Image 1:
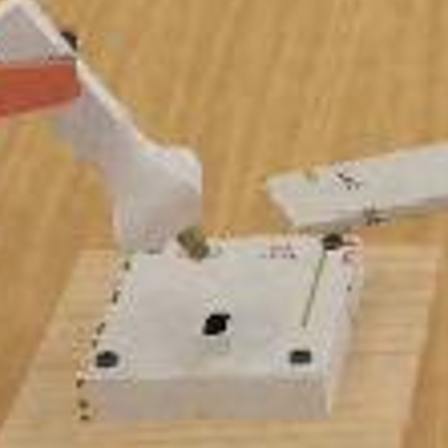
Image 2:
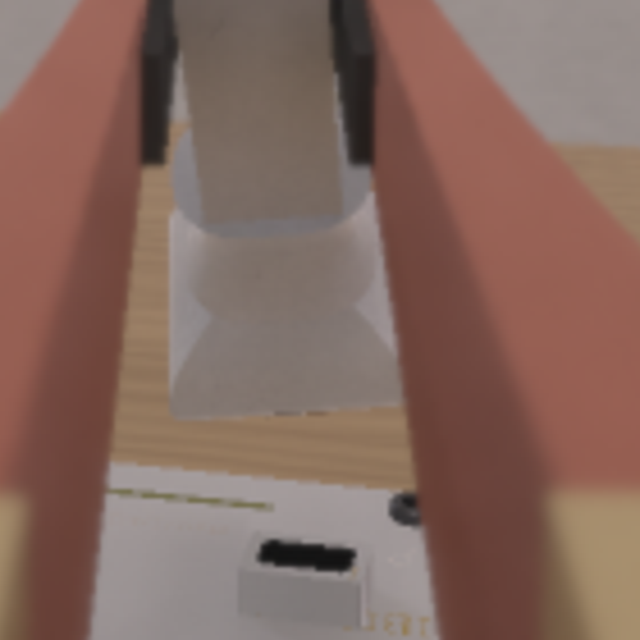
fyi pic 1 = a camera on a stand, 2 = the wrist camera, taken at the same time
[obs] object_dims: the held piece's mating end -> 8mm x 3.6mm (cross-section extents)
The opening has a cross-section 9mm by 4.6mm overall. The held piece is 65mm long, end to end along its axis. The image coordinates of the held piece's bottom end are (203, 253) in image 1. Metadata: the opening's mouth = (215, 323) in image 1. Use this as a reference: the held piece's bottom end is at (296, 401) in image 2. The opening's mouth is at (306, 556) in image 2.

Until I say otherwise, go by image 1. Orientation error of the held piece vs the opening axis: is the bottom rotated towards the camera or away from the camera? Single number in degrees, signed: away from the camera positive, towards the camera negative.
-6
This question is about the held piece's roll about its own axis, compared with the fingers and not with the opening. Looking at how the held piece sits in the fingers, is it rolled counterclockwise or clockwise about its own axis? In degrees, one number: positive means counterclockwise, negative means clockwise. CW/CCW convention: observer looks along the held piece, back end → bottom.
1
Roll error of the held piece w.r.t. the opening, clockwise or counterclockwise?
Counterclockwise
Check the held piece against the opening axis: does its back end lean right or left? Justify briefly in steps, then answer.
Bottom at (203, 253)
50 mm back along its center line: (46, 67)
If it were straight, that would be at (177, 23)
The difference has a component of 136.2 px left
At about 5.13 px/mm, that's 136.2 / 5.13 = 26.5 mm
Its back end leans asin(26.5 / 50) = 32° that way, so its bottom points right
So: Left
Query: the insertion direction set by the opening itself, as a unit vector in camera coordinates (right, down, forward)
[0.08, 0.91, 0.41]
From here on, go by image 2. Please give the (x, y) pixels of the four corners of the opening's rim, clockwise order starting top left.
(263, 538), (358, 548), (350, 573), (253, 563)
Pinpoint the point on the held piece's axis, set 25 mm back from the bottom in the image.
(278, 229)
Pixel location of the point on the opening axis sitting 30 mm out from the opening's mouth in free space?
(312, 243)
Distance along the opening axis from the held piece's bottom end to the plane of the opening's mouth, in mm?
15.4 mm
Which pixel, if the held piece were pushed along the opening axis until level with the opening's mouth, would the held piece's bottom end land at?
(293, 561)
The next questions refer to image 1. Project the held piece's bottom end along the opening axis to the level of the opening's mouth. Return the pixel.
(211, 321)
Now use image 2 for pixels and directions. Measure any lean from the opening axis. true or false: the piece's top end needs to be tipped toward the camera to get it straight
false
